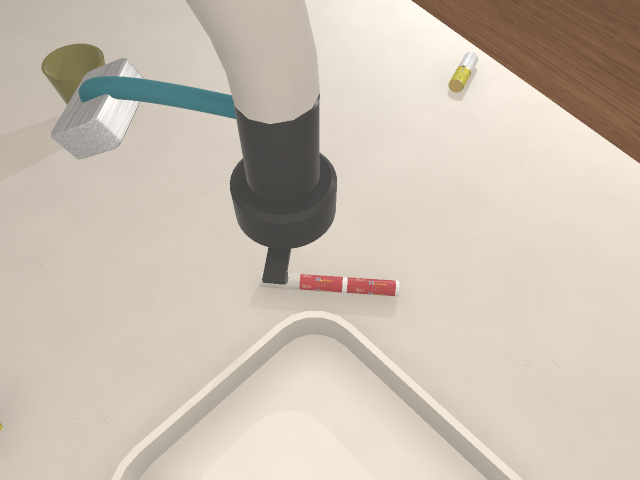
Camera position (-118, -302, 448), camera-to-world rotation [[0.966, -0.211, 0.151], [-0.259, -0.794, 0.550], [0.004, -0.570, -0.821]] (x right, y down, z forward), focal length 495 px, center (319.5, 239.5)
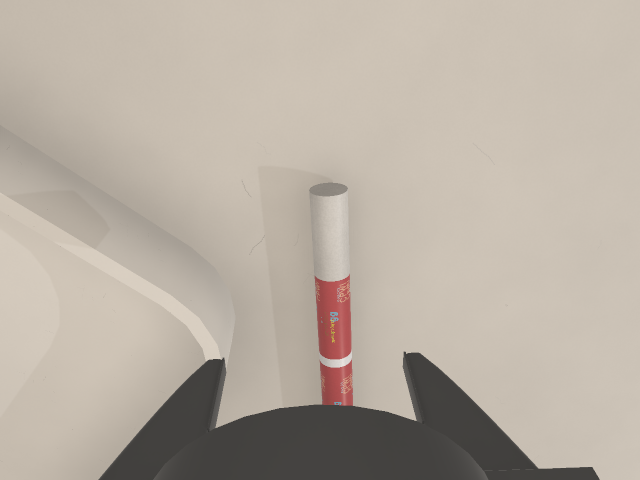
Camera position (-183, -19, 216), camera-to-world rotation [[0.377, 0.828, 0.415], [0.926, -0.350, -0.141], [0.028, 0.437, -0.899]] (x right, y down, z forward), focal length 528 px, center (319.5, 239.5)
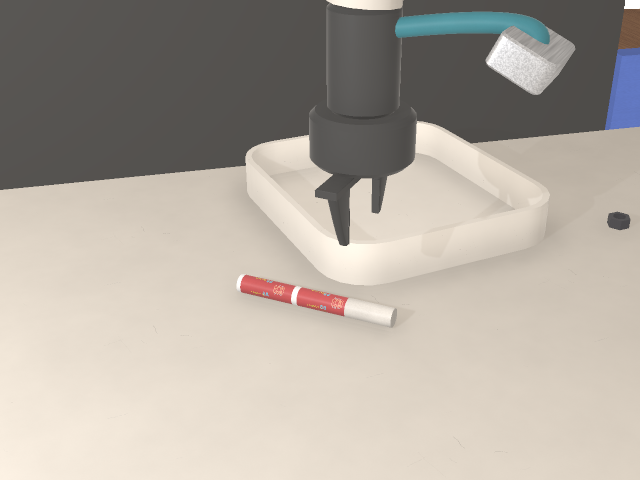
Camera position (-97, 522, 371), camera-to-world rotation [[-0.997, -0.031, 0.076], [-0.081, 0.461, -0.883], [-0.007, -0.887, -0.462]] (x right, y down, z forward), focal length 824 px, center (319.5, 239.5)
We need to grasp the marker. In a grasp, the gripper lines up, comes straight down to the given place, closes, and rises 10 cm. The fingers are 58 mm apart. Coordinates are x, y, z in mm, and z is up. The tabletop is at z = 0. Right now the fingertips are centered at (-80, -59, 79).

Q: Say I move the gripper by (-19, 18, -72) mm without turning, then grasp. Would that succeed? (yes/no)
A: yes
